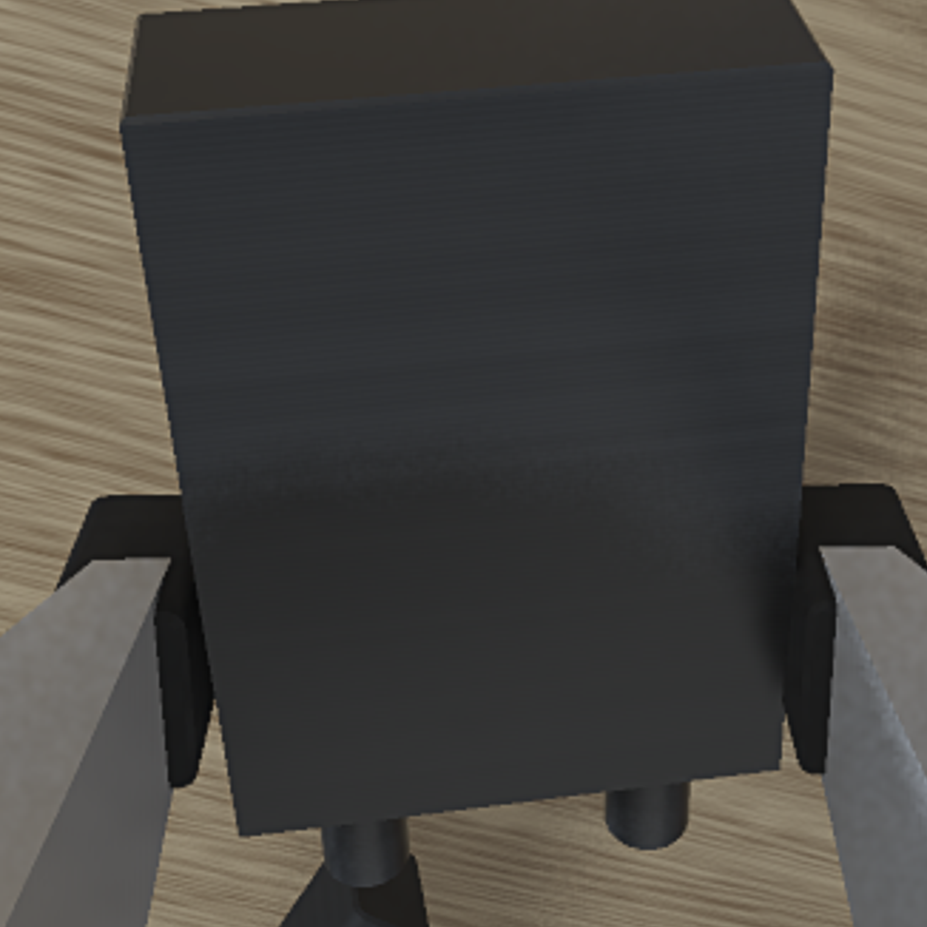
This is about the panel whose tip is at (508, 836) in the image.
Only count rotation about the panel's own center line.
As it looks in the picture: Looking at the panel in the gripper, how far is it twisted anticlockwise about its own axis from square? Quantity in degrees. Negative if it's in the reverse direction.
6
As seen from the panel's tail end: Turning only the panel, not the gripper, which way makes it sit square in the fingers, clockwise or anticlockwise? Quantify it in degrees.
Clockwise, 6°
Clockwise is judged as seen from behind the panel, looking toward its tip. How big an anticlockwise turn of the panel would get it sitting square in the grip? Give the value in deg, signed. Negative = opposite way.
-6
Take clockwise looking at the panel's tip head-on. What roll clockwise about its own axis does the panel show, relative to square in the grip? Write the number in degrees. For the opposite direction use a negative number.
6
